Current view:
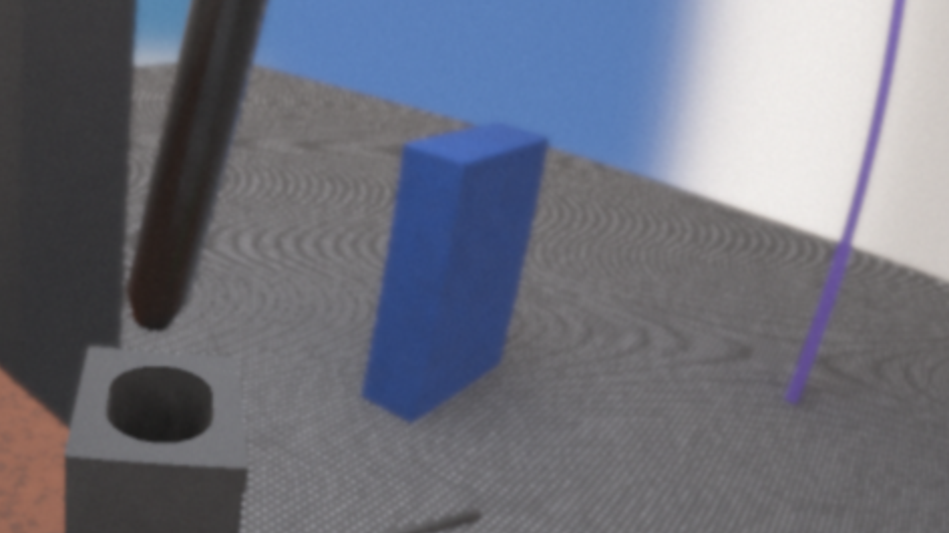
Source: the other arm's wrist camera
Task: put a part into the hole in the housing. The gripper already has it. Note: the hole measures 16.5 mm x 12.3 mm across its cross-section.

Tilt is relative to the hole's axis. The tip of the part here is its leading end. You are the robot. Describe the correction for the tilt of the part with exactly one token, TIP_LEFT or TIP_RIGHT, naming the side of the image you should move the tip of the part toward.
TIP_RIGHT
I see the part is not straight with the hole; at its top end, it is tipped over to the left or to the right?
It is tipped to the right.
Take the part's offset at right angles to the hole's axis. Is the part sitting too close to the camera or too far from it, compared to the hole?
Too close
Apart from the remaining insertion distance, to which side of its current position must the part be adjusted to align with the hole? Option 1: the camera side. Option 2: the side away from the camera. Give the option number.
2
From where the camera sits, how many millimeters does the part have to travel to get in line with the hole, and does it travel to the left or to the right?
1.3 mm, to the right
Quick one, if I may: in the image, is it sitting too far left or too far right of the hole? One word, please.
left
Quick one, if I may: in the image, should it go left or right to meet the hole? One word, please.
right
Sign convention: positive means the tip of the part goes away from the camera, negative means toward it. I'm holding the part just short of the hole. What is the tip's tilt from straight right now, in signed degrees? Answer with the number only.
4.9
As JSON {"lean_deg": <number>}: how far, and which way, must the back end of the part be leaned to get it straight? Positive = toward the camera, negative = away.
{"lean_deg": -4.9}
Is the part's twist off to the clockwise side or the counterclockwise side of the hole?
clockwise
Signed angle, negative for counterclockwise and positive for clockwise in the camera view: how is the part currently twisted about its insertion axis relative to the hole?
10.7°
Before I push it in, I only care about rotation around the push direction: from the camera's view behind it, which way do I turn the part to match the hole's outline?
Counterclockwise
